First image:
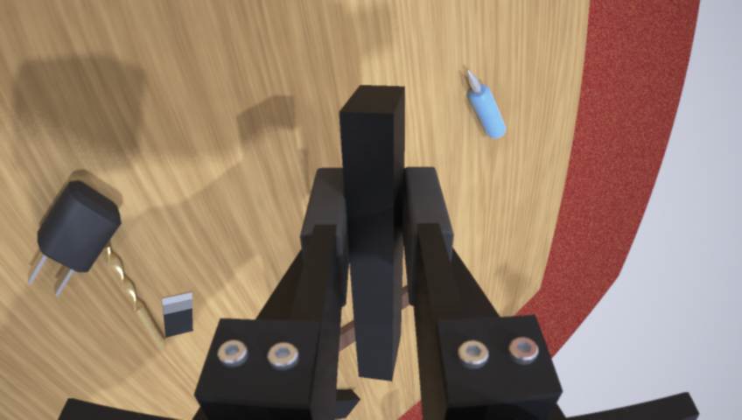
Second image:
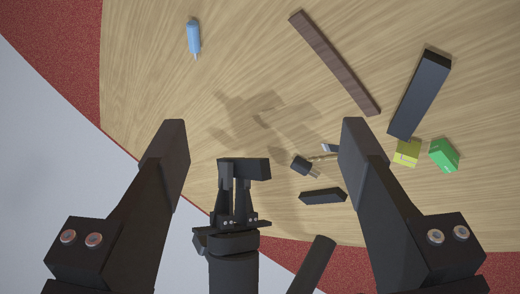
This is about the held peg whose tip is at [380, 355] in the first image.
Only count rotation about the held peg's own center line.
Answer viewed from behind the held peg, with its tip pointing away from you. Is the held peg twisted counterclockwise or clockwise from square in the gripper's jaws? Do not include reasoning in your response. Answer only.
Clockwise

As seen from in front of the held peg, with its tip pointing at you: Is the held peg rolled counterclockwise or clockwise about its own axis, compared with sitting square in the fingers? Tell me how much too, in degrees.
Counterclockwise, 10.5 degrees

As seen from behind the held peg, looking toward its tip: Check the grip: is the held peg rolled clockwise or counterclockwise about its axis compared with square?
Clockwise
